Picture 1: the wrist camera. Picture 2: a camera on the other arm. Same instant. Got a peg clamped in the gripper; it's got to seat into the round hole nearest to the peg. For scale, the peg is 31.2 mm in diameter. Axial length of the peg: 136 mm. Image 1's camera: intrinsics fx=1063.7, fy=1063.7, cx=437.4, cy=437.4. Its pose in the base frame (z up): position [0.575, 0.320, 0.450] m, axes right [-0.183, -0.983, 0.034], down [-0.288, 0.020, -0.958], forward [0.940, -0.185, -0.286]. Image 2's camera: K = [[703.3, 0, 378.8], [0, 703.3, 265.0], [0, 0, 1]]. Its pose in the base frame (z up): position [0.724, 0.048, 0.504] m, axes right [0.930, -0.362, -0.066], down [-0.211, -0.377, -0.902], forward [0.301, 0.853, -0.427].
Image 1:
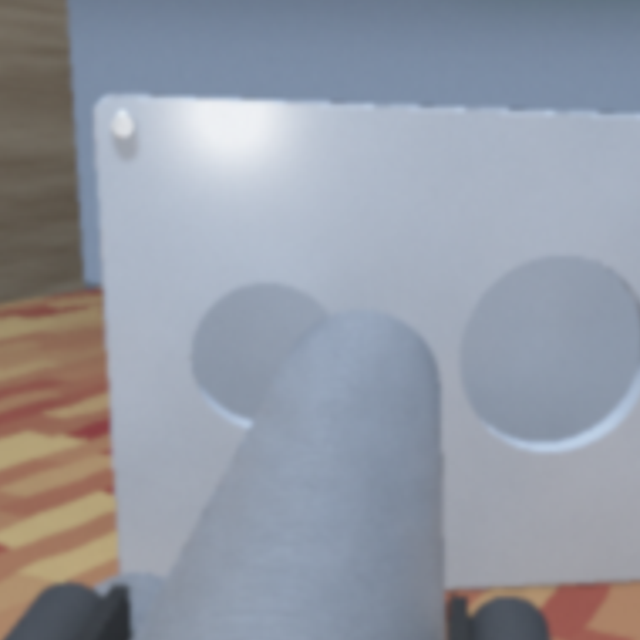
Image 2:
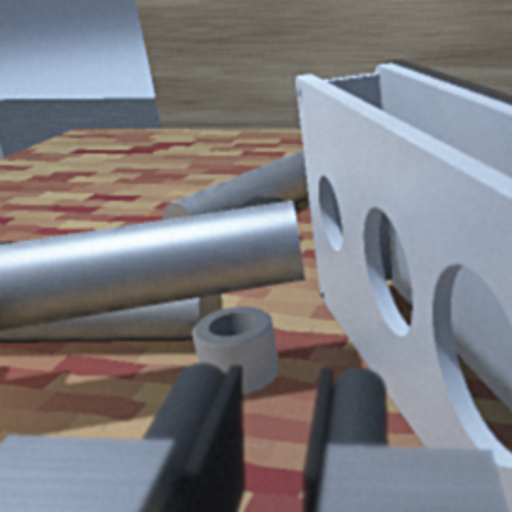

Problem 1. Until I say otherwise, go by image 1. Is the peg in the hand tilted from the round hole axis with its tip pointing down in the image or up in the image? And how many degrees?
Up, 1 deg

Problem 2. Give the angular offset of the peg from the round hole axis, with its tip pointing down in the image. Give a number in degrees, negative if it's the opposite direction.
-1

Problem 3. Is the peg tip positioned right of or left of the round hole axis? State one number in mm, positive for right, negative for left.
17.7

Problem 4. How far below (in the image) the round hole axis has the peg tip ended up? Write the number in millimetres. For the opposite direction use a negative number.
2.5

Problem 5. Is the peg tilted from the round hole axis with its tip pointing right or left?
Right

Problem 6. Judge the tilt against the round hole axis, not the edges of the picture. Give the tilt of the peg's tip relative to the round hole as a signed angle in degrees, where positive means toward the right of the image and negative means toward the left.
+10°

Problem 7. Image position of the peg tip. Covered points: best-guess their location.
[362, 386]

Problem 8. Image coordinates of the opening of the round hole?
[268, 357]

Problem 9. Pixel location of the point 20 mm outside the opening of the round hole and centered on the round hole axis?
[271, 380]

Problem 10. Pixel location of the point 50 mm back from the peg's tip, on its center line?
[341, 473]

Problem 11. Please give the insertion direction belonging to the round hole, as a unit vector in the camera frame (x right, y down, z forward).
[-0.18, -0.29, 0.94]

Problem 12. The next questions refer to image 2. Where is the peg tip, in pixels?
[298, 240]

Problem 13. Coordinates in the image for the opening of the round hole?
[329, 212]

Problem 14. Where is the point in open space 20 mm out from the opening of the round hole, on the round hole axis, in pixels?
[283, 222]

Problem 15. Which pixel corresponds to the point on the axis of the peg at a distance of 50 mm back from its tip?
[167, 261]

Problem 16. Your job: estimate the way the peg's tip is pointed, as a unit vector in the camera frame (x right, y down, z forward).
[0.98, -0.16, 0.13]

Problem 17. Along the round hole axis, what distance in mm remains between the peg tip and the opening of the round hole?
18.6 mm

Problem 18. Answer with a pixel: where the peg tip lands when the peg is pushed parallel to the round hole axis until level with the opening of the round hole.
[343, 231]

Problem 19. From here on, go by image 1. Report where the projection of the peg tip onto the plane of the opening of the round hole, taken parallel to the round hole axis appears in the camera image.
[352, 365]
